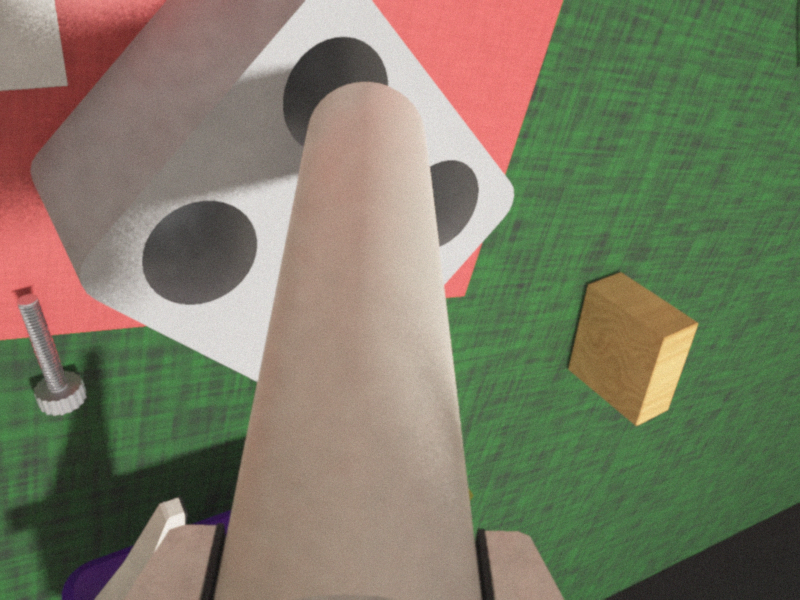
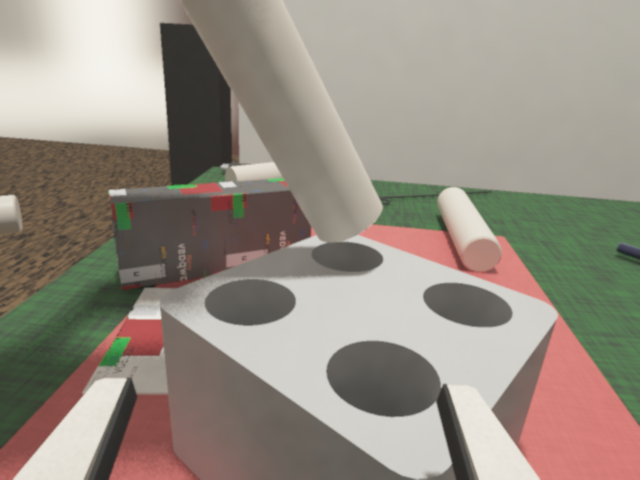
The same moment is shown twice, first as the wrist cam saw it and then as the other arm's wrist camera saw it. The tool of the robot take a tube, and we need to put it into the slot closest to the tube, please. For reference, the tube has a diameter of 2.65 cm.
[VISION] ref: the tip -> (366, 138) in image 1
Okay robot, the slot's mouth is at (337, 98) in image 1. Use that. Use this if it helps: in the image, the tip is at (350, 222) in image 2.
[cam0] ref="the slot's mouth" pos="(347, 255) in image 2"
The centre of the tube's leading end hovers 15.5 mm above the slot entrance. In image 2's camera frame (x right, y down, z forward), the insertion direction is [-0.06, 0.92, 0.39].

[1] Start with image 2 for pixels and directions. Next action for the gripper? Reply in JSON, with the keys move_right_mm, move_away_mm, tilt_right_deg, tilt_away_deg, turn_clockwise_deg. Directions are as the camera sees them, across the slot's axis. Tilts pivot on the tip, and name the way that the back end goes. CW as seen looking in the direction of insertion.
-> {"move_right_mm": 0.0, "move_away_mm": 4.1, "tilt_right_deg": 30, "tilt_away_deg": 9, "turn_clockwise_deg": 0}
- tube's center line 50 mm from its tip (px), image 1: (362, 262)
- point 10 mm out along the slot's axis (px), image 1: (358, 112)
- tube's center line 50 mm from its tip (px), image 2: (283, 98)
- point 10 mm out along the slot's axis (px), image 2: (349, 231)
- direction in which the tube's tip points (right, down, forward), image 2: [0.46, 0.78, 0.43]
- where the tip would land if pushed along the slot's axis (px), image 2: (346, 260)
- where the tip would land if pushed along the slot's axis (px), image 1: (334, 114)
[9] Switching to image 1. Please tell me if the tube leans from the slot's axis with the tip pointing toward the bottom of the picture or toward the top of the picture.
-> up
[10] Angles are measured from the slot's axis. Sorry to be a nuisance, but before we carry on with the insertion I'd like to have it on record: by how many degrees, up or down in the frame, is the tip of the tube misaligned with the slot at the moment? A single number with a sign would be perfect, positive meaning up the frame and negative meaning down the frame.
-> +19.8°
